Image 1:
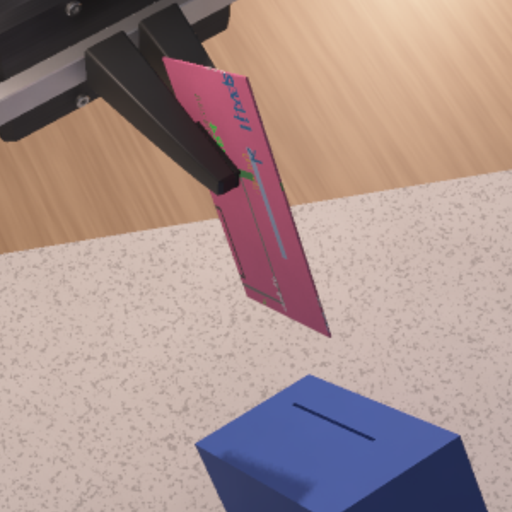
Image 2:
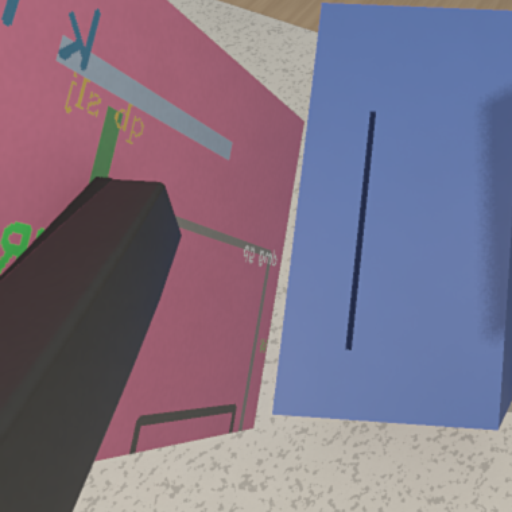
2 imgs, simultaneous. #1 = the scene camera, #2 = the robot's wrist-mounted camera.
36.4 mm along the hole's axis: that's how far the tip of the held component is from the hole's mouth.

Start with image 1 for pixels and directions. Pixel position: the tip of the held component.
(287, 316)
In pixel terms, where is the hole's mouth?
(331, 421)
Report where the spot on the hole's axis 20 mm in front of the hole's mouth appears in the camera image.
(310, 369)
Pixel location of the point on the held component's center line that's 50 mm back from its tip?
(240, 177)
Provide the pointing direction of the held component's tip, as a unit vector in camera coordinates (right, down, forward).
[0.30, 0.79, 0.53]
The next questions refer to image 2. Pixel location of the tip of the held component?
(278, 265)
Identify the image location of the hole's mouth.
(361, 227)
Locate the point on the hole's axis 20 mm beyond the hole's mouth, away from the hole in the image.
(333, 220)
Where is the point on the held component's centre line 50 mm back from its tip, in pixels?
(101, 208)
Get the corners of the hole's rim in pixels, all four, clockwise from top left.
(369, 114), (375, 115), (352, 346), (345, 345)
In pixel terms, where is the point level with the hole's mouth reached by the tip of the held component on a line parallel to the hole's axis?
(342, 268)
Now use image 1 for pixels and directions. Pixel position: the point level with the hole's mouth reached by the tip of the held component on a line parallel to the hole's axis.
(326, 409)
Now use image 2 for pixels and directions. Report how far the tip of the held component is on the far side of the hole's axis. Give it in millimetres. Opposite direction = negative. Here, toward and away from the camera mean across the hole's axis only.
2.6
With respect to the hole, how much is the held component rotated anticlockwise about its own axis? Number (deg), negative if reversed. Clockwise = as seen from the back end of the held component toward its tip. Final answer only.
0
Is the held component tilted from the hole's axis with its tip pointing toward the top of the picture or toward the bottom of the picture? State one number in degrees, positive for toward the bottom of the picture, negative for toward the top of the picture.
6
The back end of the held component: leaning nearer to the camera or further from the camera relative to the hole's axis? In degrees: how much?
Further, 1°
